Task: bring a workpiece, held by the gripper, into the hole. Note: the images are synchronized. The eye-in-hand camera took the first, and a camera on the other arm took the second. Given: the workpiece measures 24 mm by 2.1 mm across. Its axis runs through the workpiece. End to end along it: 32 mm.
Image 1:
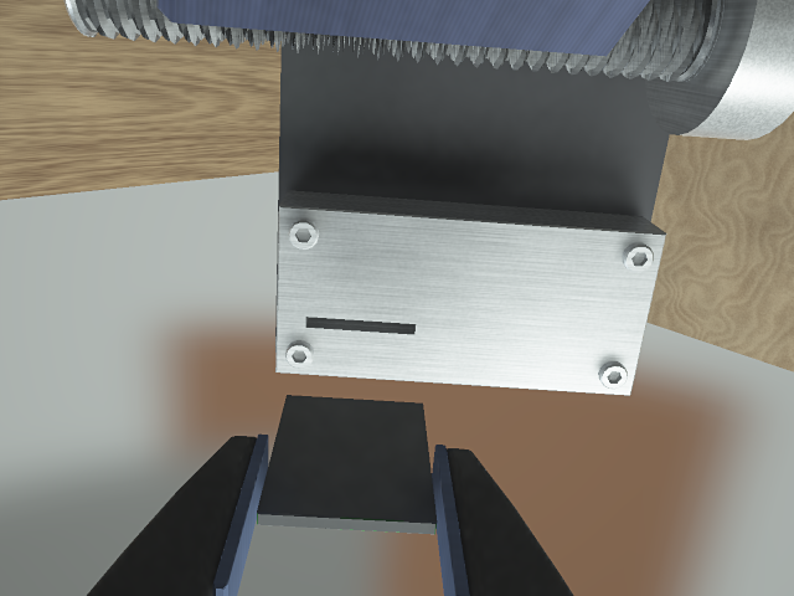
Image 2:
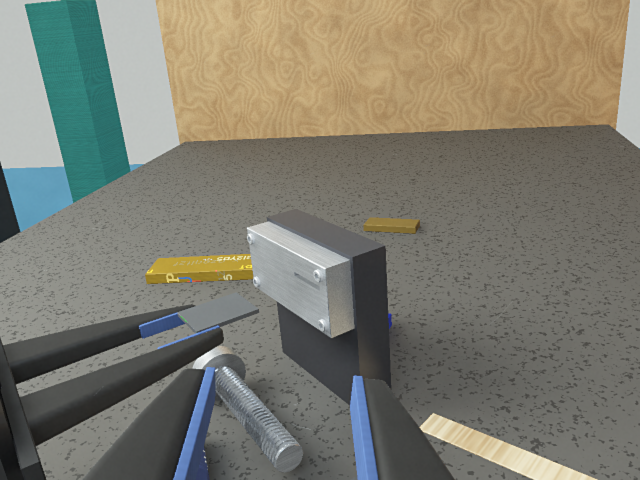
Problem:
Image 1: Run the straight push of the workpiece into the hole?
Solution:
Yes. It's lined up and straight, so slide it straight in.

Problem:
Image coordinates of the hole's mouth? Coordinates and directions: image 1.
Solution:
(360, 325)

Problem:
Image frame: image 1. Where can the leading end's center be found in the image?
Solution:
(354, 403)

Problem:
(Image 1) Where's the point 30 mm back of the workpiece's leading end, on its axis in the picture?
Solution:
(347, 514)

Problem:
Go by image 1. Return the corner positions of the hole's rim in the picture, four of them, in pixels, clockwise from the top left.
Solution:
(306, 316), (416, 324), (414, 334), (305, 327)

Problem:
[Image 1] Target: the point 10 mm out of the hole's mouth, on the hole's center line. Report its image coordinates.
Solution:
(359, 344)

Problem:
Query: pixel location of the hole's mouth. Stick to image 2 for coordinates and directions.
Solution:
(306, 281)

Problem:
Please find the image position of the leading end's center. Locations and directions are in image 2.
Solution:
(247, 302)

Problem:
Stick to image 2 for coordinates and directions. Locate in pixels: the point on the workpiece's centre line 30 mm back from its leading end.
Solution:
(190, 322)

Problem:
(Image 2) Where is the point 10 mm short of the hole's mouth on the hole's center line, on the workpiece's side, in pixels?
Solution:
(290, 286)

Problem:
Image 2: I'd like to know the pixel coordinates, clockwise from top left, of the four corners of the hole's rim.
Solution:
(293, 271), (319, 286), (320, 290), (294, 276)

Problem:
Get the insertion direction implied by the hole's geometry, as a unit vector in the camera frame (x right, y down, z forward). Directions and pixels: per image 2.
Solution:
[0.83, -0.27, 0.49]

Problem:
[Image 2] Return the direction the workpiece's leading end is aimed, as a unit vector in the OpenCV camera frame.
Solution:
[0.83, -0.27, 0.48]

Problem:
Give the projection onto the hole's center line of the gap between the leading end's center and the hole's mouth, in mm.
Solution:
34.6 mm

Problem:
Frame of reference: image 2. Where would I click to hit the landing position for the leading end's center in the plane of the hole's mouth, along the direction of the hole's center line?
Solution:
(306, 281)

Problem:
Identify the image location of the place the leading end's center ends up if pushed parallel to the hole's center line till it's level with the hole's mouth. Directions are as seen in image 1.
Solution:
(361, 325)
